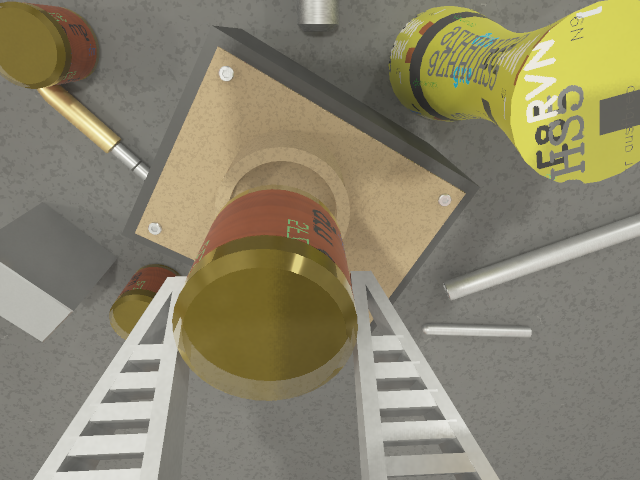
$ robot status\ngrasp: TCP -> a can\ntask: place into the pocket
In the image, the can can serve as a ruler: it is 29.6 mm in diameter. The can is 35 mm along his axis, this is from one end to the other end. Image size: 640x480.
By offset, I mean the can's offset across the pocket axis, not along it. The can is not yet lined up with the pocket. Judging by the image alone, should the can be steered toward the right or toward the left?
Toward the right
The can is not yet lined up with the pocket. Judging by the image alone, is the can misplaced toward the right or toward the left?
Toward the left
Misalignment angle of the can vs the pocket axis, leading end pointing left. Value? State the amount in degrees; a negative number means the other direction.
0
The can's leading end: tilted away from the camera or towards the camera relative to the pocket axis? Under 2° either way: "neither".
neither
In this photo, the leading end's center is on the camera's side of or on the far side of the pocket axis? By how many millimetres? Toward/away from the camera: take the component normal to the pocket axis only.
3.8 mm to the camera's side
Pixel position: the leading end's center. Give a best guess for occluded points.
[277, 244]
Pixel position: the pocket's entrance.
[283, 213]
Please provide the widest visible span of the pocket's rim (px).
109
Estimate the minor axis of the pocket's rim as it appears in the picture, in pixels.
100
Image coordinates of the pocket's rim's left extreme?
[228, 207]
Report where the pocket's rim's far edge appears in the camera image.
[277, 261]
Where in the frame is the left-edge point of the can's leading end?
[220, 237]
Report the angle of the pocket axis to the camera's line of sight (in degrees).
22
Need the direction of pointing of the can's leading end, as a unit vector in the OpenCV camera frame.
[-0.05, -0.42, 0.91]
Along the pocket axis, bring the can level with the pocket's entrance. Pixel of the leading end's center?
[282, 201]
